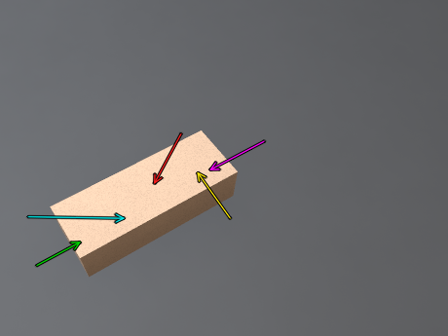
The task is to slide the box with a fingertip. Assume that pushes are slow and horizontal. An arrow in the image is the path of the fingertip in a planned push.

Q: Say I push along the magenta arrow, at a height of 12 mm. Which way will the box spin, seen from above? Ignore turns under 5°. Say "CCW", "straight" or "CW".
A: straight
